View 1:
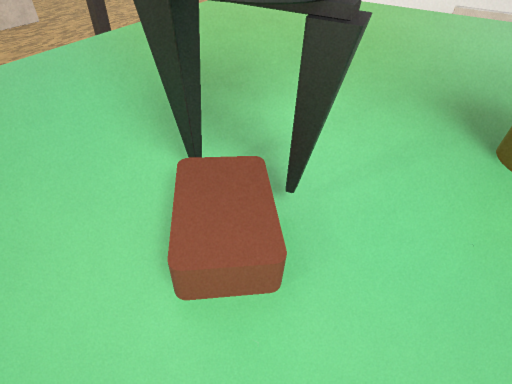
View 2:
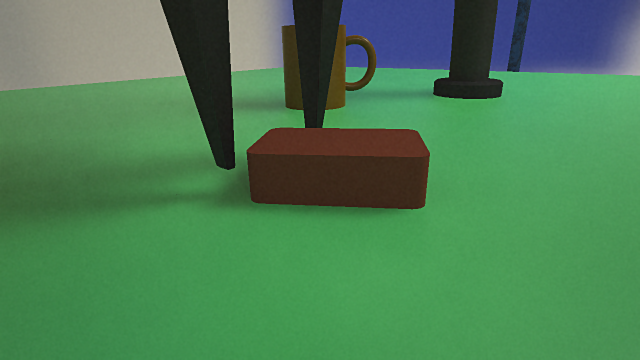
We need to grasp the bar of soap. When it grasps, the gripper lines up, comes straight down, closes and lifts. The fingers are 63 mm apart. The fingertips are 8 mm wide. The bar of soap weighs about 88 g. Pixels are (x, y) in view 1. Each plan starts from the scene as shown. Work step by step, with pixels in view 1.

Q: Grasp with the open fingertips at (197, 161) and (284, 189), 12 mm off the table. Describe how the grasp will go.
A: Way in: clear.
The fingers overlap it by 12 mm from their tips.
They meet a corner or a slope.
That's too steep for friction to hold.
Answer: It slips out as the fingers close.

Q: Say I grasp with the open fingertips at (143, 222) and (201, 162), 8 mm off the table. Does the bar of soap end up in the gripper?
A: Way in: clear.
The fingers overlap it by 16 mm from their tips.
They only catch its edge, so the first finger pushes it aside.
Answer: No

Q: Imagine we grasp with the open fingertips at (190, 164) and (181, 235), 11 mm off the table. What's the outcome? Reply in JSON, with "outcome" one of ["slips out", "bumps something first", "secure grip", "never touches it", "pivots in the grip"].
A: Way in: a finger hits the bar of soap at (173, 217).
Answer: {"outcome": "bumps something first"}

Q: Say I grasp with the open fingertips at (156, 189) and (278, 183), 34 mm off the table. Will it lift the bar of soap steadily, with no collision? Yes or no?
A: Way in: clear.
Between the pads: nothing. They close 10 mm short of it.
Answer: No

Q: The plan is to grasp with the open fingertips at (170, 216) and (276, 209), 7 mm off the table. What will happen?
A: Way in: clear.
The fingers overlap it by 18 mm from their tips.
Width at the pads: 53 mm
Once gripped, the pads press on it head-on.
Weight: about 88 g
Center of mass: (224, 217), 9 mm horizontally from the middle of where it's gripped
The pads can hold that.
Answer: It's held firmly, and lifts cleanly.
